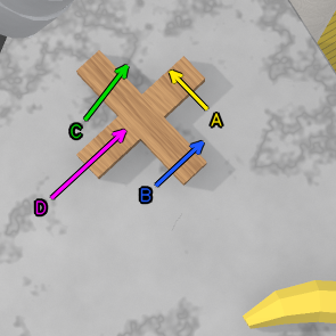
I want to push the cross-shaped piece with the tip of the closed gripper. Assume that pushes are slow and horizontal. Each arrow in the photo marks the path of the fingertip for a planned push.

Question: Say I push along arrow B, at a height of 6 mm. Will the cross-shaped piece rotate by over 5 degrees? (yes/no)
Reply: yes
